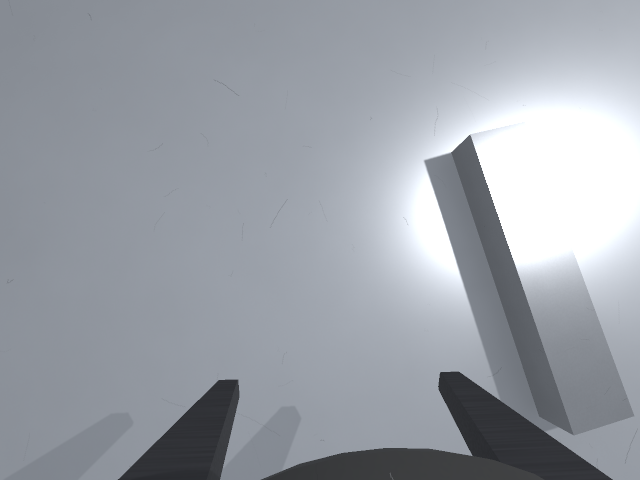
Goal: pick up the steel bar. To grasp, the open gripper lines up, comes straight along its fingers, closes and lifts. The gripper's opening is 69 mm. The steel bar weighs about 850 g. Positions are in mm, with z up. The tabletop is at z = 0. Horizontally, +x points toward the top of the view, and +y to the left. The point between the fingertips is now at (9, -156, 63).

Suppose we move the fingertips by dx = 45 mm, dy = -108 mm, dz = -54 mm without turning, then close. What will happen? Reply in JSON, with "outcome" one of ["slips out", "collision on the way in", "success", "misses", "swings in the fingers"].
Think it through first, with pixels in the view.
Open fingertips: (464, 266) and (588, 264)
Their height above the table: 9 mm
Way in: clear.
The fingers overlap it by 17 mm from their tips.
Width at the pads: 35 mm
Once gripped, the pads press on it about 5° from head-on.
Weight: about 850 g
Center of mass: (532, 268)
The pads can hold that.
Answer: {"outcome": "success"}
